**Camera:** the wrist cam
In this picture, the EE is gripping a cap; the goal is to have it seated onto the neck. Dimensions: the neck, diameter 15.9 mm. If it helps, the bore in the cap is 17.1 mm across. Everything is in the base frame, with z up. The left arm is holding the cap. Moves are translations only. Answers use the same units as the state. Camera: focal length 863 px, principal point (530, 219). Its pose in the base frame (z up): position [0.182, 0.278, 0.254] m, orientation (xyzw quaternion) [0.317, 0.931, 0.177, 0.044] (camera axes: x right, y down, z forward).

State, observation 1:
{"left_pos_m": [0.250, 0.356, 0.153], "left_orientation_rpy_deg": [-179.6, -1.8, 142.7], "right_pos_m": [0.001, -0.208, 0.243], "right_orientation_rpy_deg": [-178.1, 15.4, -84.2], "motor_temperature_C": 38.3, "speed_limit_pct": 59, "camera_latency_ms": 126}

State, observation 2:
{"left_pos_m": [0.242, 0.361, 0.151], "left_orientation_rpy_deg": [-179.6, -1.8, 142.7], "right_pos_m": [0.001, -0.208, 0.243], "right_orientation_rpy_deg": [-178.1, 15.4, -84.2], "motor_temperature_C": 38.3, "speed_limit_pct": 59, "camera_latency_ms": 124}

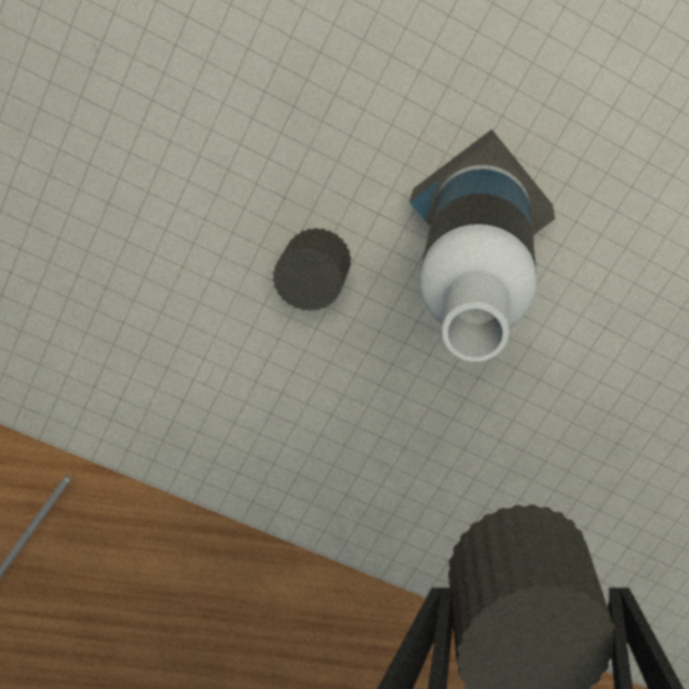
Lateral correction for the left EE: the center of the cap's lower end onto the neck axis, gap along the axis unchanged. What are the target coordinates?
[0.247, 0.353, 0.151]
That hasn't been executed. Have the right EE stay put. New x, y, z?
[0.001, -0.208, 0.243]
